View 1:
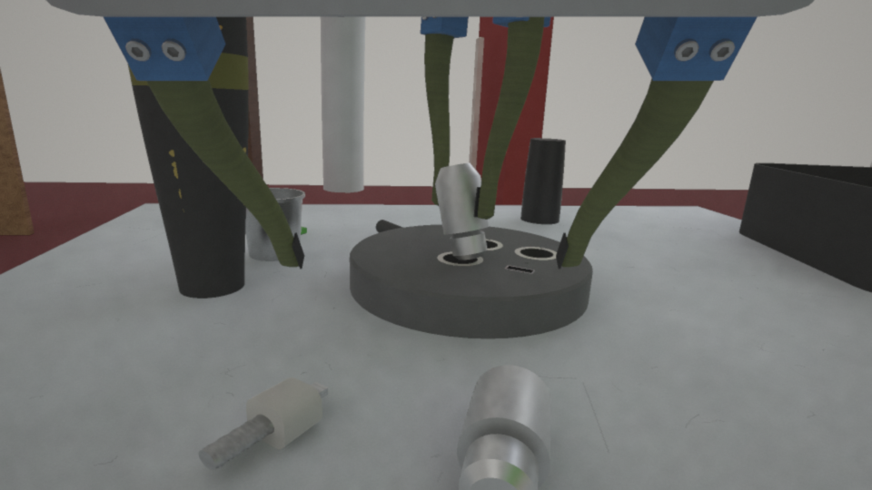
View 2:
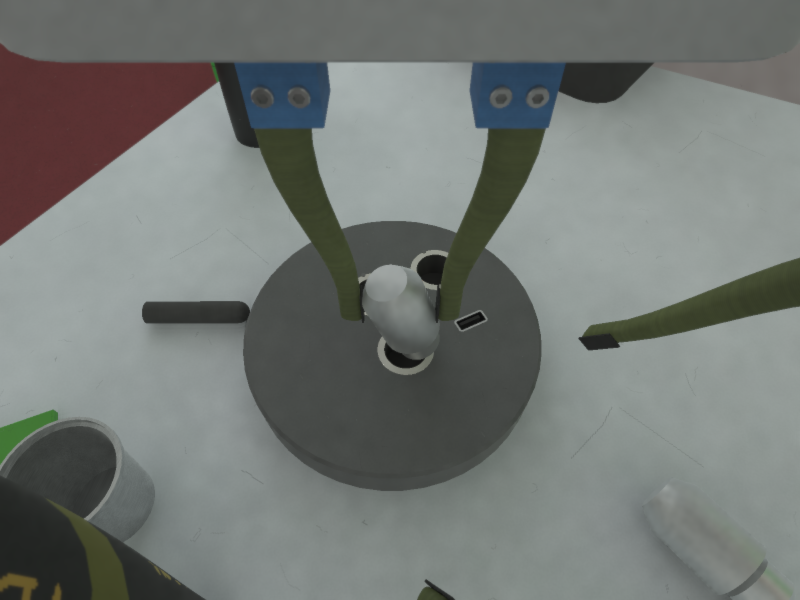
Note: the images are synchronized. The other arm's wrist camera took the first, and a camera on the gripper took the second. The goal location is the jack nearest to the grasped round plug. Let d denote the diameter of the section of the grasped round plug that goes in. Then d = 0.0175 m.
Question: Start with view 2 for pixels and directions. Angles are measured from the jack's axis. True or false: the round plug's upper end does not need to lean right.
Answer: false
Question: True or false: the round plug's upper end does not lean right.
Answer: true
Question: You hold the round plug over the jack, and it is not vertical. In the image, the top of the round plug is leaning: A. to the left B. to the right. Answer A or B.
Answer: A
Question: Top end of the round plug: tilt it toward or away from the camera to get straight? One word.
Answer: away
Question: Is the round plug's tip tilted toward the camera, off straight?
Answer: No.
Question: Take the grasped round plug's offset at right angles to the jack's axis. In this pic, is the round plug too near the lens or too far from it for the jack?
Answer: Too far
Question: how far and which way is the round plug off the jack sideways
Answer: 5.8 mm right
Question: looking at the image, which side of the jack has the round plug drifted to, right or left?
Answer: right
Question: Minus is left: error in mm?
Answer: 5.8 mm
